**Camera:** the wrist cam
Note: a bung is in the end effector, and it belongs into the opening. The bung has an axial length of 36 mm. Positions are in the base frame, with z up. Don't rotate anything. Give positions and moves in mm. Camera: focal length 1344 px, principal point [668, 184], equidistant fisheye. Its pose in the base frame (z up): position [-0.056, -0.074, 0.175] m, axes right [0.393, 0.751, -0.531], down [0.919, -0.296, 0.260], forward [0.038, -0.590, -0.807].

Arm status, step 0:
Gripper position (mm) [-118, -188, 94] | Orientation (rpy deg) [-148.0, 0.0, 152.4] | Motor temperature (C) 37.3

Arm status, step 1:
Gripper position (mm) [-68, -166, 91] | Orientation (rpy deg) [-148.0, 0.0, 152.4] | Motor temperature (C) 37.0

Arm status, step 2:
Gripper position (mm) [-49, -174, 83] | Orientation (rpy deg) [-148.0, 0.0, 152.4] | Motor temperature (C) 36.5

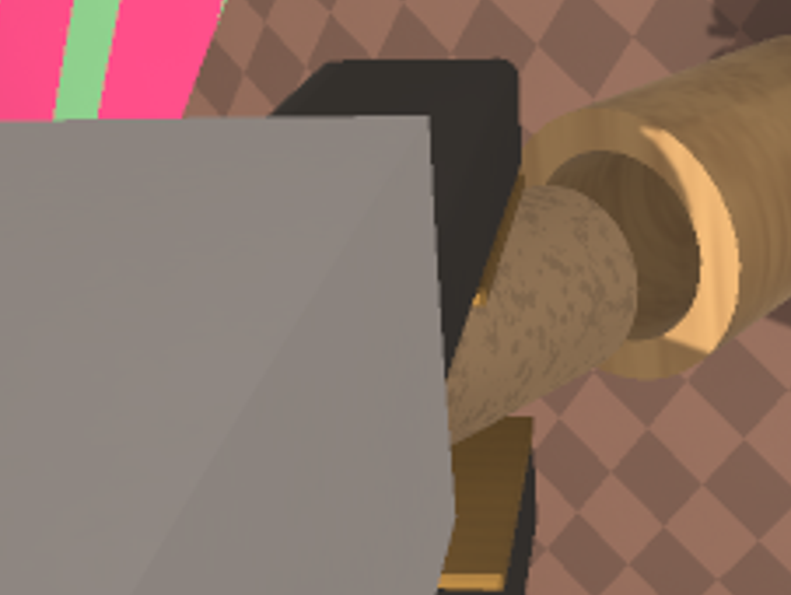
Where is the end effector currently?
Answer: [-49, -174, 83]

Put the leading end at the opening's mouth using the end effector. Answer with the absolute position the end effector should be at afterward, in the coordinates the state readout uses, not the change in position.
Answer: [-49, -174, 71]

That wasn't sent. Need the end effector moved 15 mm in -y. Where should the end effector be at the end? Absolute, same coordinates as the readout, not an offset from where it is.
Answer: [-49, -189, 83]
